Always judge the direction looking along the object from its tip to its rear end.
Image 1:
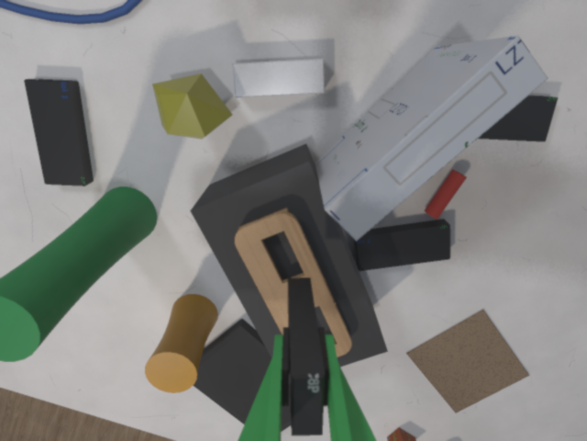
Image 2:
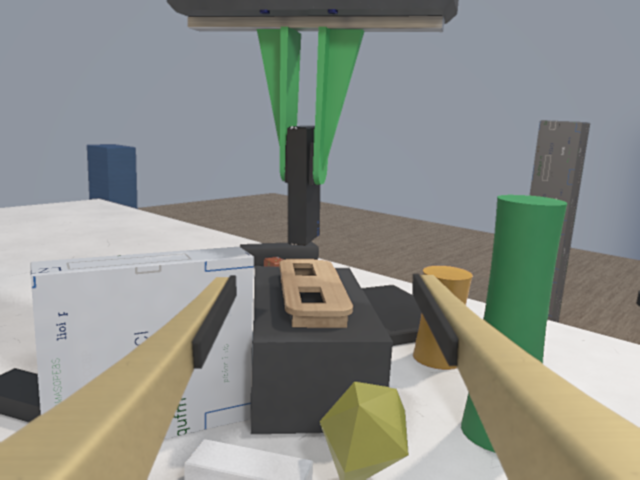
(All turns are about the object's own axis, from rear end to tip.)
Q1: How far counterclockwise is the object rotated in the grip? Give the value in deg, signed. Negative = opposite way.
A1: 0
